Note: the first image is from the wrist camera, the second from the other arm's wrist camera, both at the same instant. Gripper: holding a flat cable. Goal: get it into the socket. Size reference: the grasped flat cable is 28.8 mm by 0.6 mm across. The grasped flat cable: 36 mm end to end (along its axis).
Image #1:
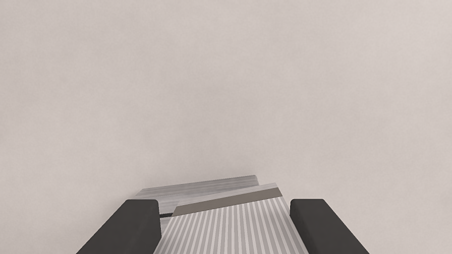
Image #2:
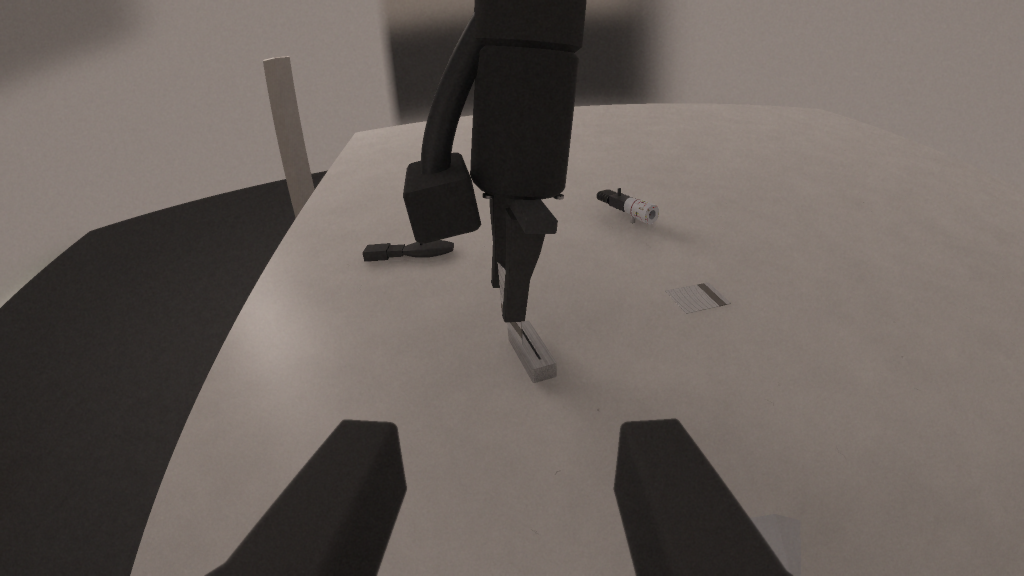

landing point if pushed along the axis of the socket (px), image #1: (227, 188)
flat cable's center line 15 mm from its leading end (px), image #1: (225, 217)
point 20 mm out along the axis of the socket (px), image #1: (183, 252)
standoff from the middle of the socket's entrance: 0.35 cm
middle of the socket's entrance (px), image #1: (196, 212)
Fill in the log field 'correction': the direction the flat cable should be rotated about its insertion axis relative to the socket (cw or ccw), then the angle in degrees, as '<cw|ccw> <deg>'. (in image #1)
cw 4
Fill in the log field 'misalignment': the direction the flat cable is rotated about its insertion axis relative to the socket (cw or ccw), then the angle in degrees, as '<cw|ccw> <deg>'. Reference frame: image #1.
ccw 4
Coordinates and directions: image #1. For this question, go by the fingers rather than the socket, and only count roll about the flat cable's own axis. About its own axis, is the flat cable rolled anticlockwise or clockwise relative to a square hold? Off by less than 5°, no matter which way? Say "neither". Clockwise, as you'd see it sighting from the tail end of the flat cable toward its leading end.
anticlockwise
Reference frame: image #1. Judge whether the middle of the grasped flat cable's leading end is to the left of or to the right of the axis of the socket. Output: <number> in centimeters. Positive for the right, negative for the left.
0.79
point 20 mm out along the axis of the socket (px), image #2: (528, 312)
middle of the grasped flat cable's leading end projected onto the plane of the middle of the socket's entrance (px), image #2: (512, 335)
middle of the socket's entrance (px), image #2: (530, 343)
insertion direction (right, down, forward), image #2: [0.07, 0.86, 0.51]
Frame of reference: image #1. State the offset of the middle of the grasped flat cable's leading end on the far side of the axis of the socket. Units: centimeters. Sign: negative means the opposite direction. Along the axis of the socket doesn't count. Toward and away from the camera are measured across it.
-0.97
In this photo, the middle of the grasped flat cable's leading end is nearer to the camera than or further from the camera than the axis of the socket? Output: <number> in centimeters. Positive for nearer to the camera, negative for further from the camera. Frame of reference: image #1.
0.97
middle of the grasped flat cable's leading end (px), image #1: (227, 192)
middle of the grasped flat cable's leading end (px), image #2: (512, 330)
